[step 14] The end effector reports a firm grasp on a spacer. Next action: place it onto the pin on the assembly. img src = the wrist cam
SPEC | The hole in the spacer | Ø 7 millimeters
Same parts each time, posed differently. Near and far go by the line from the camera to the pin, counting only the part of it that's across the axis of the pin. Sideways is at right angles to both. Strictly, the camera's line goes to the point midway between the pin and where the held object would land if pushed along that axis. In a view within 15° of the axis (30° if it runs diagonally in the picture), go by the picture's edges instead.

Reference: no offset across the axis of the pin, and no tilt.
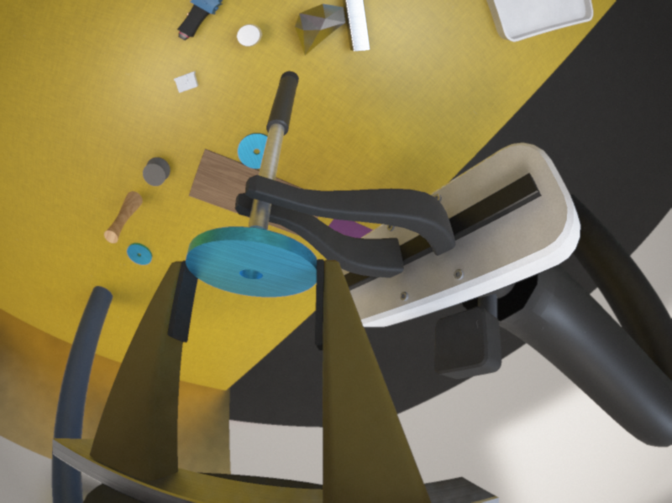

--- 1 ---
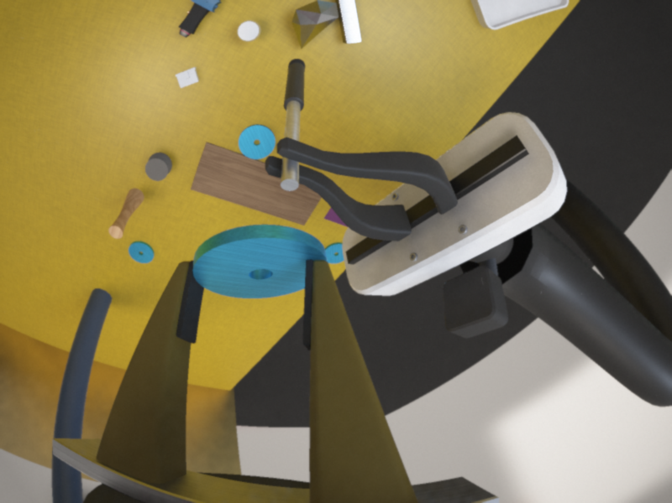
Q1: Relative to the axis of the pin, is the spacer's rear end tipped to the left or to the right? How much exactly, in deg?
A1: 6° right
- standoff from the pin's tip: 30.0 mm

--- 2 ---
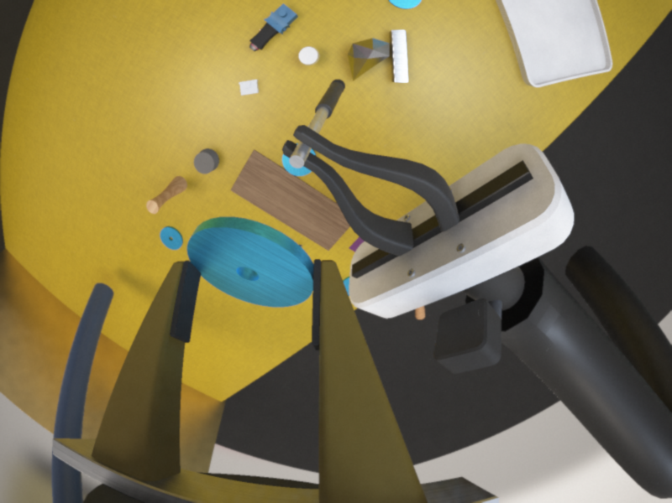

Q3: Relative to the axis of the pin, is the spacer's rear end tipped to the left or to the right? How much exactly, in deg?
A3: 1° right
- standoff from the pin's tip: 50.5 mm
